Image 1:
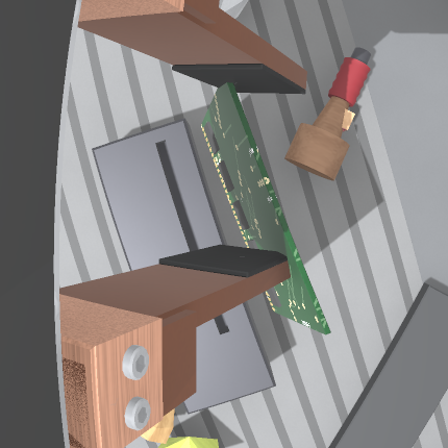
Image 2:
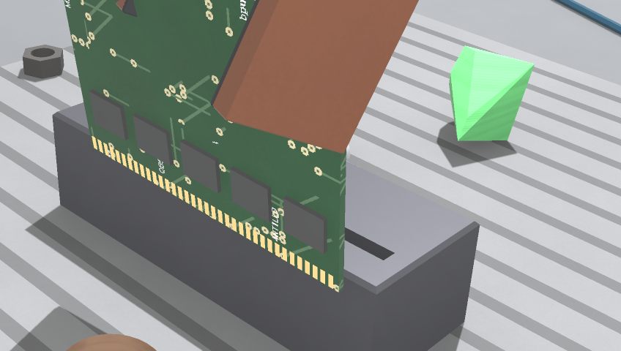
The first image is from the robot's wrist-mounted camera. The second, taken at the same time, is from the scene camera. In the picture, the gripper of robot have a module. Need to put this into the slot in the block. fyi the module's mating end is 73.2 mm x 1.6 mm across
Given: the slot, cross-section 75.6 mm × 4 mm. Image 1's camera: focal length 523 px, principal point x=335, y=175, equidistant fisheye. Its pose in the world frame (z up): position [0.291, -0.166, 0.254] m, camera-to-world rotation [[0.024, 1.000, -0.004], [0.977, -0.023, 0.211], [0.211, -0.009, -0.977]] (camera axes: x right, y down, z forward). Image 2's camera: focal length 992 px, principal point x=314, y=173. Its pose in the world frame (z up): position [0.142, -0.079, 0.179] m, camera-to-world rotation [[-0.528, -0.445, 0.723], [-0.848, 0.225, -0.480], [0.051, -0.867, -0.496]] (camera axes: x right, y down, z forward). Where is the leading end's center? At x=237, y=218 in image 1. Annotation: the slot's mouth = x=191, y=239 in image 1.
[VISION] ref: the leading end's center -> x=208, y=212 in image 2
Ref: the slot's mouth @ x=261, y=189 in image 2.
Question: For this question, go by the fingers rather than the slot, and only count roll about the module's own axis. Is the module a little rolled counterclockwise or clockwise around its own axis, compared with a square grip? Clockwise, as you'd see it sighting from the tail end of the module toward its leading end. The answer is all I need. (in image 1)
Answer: counterclockwise
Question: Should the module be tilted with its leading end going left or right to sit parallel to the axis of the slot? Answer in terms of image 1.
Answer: right
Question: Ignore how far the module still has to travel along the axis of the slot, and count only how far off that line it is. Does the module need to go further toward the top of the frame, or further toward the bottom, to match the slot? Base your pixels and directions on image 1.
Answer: Further toward the bottom
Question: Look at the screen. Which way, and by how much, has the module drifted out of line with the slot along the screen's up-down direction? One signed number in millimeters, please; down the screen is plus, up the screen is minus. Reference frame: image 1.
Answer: -7.9 mm
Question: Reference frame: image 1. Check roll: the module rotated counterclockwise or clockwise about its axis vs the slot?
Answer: counterclockwise
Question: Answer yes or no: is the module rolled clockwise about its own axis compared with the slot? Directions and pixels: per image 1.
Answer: no
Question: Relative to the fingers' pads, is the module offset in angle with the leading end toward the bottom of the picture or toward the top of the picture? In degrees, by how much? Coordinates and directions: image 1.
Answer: down, 9 degrees
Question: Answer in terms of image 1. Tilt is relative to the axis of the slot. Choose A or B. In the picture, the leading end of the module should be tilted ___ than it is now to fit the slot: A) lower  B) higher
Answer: B
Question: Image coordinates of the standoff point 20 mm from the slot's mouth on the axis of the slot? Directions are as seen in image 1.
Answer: x=187, y=246
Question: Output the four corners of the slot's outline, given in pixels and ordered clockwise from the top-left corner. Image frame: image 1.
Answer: x=155, y=143, x=165, y=139, x=229, y=331, x=219, y=334
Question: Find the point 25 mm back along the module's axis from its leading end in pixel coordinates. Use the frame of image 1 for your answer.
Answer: x=251, y=213
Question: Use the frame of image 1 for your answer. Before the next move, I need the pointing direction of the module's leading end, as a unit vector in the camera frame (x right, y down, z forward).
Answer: [-0.35, 0.14, 0.93]
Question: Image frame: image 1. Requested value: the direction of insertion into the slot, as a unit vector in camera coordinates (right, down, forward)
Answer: [-0.21, 0.01, 0.98]
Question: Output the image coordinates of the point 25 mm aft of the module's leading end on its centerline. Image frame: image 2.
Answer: x=198, y=121
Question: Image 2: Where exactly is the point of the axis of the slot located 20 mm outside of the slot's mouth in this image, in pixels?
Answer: x=263, y=112
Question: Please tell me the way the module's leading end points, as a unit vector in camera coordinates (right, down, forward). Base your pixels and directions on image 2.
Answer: [0.01, 0.76, 0.65]
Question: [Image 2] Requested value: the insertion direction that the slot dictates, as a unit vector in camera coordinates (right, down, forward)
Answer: [-0.05, 0.87, 0.50]
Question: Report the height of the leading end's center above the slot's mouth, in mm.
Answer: 3.0 mm
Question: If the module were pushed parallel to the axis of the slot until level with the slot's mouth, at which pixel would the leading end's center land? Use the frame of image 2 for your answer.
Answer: x=208, y=224
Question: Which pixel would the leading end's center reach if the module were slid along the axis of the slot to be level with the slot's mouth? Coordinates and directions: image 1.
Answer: x=237, y=217
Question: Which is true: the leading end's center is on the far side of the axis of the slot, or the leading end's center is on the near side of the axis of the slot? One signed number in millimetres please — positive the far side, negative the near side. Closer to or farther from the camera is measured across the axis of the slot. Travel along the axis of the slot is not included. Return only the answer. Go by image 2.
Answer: -14.9
